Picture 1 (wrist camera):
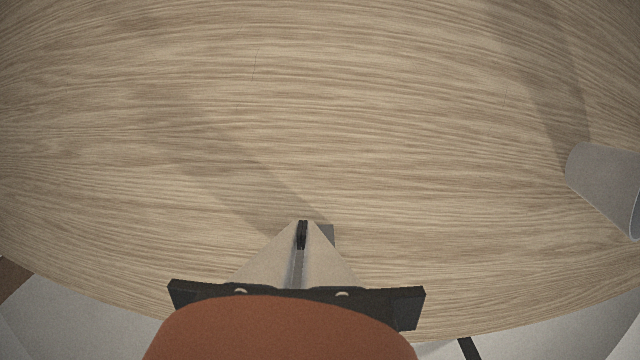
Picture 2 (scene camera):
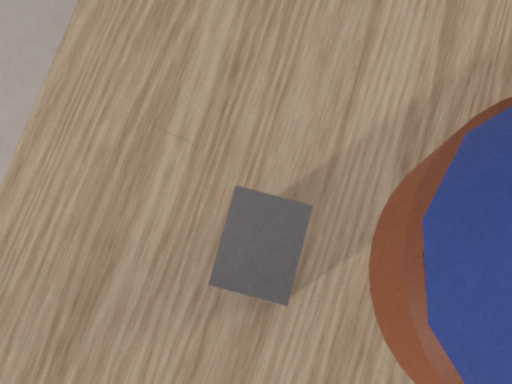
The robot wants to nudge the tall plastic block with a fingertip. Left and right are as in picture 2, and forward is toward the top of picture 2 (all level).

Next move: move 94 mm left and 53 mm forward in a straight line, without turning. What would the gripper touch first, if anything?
The tall plastic block
